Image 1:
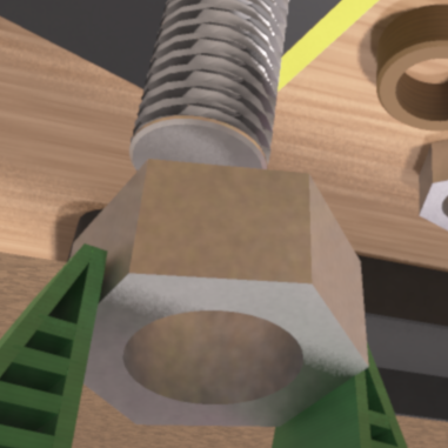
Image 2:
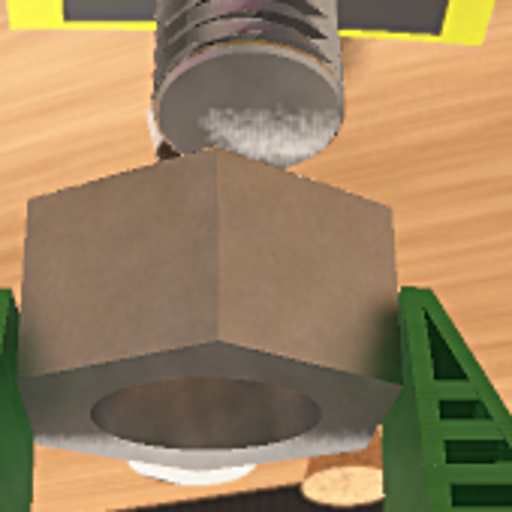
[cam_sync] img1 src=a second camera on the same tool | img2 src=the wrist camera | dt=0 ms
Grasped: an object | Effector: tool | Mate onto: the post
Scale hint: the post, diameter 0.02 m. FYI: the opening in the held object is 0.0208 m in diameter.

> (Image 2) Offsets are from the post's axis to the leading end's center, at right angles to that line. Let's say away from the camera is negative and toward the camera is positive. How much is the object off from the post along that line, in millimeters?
-3.0 mm

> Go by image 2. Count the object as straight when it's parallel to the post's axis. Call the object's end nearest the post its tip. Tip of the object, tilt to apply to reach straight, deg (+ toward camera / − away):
-9°

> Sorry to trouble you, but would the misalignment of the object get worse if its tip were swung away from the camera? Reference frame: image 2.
No

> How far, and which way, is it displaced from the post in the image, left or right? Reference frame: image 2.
4.2 mm left
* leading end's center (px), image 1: (223, 250)
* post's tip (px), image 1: (198, 166)
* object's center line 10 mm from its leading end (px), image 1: (218, 312)
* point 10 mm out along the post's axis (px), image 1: (187, 224)
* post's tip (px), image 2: (249, 116)
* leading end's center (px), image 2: (206, 246)
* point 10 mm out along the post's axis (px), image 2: (250, 194)
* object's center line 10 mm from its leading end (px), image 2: (206, 344)
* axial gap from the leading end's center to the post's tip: 13.9 mm
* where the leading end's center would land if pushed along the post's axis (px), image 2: (207, 136)
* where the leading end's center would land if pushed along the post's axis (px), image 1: (235, 168)
